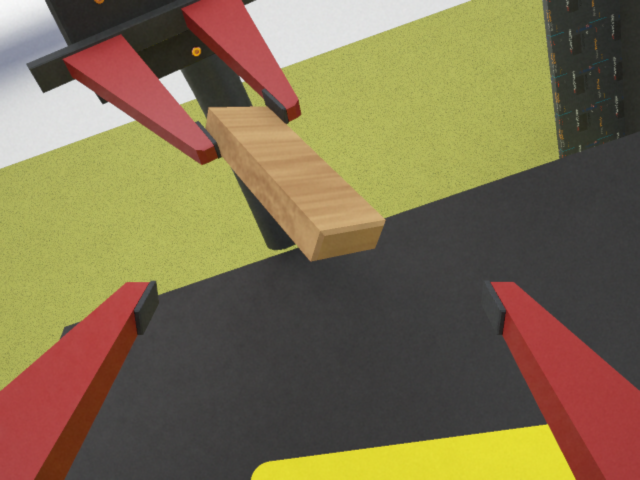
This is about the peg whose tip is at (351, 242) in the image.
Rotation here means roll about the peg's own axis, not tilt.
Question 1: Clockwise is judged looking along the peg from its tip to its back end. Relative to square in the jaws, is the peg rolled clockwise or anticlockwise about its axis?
clockwise
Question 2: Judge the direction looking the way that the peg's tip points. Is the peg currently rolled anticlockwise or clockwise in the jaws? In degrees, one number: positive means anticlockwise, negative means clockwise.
26
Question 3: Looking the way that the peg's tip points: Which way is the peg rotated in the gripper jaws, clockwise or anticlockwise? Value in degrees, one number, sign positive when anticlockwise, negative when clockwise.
26
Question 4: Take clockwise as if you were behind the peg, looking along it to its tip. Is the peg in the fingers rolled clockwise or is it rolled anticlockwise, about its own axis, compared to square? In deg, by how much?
anticlockwise, 26 degrees
